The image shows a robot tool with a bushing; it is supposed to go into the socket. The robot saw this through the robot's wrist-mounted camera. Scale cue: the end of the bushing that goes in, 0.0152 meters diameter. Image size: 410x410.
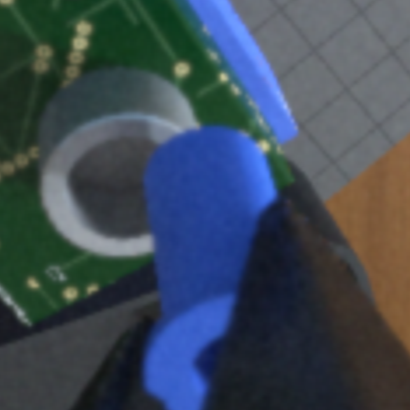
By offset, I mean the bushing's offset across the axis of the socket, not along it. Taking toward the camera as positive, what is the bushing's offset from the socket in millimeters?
2.6 mm
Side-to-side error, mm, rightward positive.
10.0 mm
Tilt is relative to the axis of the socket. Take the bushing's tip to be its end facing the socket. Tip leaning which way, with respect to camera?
Toward the camera.
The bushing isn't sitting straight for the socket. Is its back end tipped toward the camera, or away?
Away
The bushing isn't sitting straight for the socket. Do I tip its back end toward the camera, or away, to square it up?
Toward
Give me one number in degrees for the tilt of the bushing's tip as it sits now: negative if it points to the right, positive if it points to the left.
-2.3°
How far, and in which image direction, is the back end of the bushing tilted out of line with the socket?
2.3° to the left
